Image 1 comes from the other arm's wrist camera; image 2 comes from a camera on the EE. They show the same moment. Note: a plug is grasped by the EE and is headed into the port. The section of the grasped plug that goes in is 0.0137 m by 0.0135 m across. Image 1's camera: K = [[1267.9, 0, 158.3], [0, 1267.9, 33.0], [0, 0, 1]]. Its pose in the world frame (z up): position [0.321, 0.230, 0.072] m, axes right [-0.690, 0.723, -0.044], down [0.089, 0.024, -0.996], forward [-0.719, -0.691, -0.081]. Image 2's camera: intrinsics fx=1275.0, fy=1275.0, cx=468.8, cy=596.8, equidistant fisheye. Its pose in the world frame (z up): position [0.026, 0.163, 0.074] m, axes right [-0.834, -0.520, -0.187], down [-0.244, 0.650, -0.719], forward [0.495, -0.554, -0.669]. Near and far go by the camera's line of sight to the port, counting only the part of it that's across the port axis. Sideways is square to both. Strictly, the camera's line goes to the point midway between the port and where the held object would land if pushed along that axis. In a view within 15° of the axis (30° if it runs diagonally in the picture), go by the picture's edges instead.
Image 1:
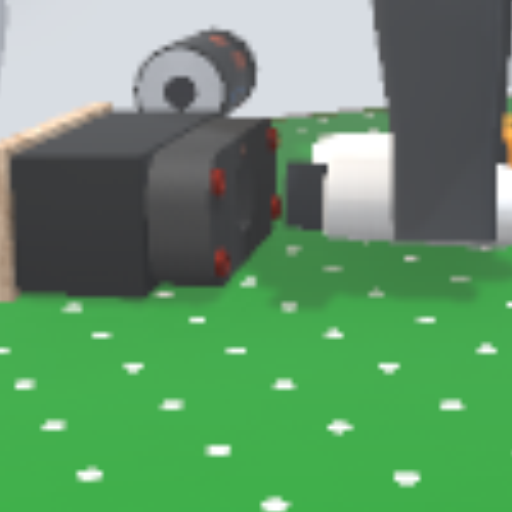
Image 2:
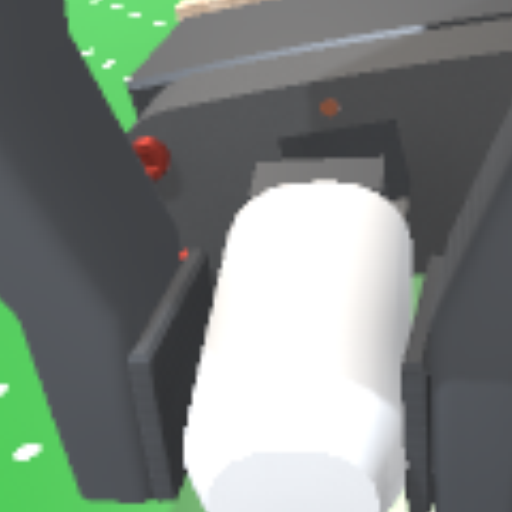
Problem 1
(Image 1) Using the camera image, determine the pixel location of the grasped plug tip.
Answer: (287, 193)

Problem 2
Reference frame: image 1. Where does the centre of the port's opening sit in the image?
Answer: (244, 196)

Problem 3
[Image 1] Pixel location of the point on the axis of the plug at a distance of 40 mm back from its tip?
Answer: (485, 205)

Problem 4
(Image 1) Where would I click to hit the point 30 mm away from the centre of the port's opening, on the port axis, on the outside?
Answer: (388, 199)

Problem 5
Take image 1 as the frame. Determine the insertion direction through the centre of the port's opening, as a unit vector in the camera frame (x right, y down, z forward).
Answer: [-0.95, 0.02, 0.30]

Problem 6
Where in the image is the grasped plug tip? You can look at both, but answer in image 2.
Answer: (324, 211)

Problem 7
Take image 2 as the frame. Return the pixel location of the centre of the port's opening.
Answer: (349, 182)

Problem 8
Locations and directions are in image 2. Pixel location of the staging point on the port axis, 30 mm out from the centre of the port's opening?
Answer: (296, 313)

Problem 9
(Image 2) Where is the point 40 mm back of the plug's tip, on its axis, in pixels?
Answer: (299, 438)

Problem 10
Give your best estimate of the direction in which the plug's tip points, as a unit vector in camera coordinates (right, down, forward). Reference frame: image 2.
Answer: [-0.04, -0.72, 0.69]

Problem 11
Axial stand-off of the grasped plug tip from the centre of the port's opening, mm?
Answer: 9.2 mm

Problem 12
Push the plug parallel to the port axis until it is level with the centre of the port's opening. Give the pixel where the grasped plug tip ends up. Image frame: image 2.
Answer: (339, 176)

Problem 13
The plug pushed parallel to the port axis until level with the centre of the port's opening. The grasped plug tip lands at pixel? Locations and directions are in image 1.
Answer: (243, 193)

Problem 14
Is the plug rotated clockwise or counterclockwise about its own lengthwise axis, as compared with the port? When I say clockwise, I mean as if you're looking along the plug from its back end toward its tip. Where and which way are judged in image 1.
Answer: clockwise

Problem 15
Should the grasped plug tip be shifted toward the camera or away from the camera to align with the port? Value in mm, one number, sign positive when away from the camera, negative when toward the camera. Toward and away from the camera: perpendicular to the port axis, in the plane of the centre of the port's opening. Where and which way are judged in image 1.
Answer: 1.2

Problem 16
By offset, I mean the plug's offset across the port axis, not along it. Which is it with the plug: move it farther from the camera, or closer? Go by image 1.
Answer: Move it farther from the camera, 1.2 mm.

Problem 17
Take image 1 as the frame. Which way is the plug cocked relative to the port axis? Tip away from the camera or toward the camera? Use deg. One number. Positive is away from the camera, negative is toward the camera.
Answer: -7.8

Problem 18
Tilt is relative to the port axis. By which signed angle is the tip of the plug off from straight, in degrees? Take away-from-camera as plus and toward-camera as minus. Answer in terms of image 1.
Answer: -7.8°

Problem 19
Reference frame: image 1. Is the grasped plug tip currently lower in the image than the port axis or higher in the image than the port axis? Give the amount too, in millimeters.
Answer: higher, 0.7 mm

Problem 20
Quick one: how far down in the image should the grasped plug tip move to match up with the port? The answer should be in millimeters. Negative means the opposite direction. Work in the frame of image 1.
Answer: 0.7

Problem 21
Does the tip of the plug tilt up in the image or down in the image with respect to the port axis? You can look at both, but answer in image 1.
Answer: up

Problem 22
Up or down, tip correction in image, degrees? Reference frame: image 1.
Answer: Down 2.2°

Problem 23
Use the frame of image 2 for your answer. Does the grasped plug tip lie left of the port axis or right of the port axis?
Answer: left

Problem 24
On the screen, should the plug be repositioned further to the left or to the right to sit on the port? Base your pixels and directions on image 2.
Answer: It should be repositioned further to the right.
